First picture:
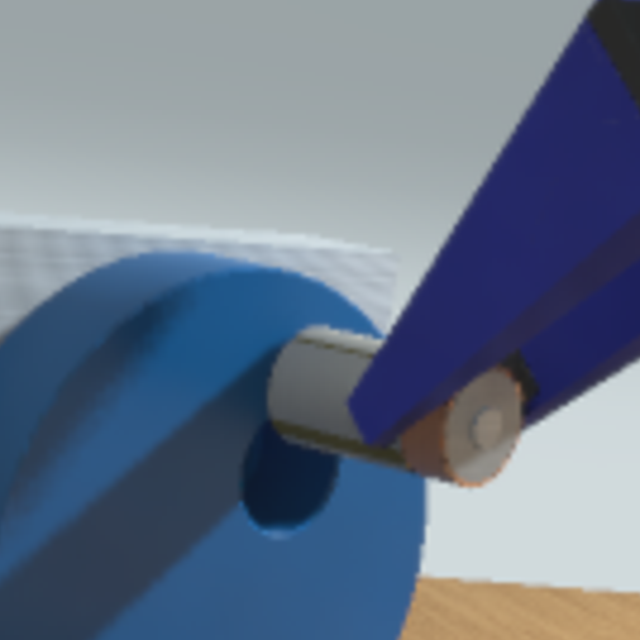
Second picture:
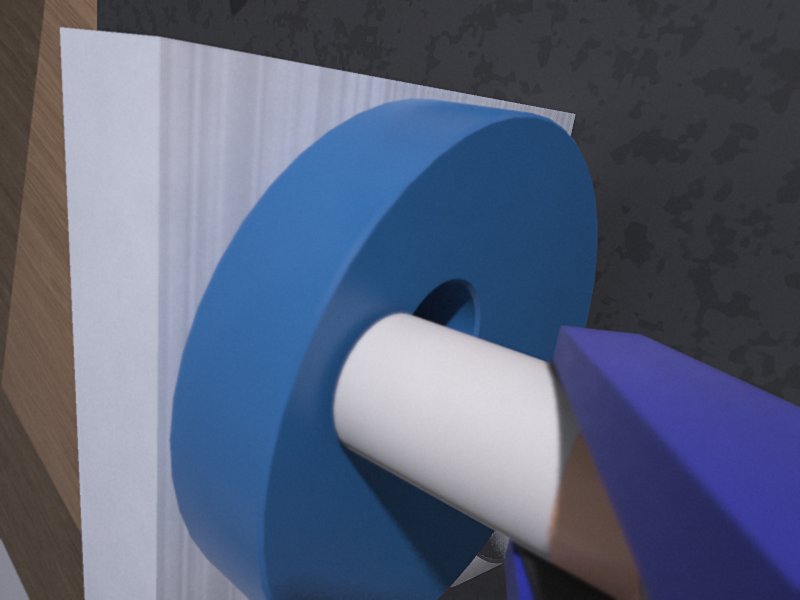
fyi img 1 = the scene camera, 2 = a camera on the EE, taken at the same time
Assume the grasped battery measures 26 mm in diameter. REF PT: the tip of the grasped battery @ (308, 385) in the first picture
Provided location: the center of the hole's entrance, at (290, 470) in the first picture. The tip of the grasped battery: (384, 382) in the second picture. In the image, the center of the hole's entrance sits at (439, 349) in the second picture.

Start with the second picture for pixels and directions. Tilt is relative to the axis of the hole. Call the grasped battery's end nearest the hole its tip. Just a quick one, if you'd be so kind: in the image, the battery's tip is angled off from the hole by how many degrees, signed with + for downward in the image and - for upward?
+2.6°
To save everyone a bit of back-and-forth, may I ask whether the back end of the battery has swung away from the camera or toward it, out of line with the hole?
Toward
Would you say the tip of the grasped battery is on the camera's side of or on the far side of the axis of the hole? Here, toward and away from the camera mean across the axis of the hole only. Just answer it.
camera's side
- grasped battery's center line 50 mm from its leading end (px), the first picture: (483, 427)
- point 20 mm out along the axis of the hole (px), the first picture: (353, 488)
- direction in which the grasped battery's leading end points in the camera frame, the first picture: [-0.62, -0.30, 0.73]
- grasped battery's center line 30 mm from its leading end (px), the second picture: (535, 450)
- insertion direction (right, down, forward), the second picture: [-0.77, -0.31, 0.57]
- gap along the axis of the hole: 1.9 mm
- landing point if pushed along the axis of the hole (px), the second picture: (376, 378)
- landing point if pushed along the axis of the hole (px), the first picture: (302, 383)
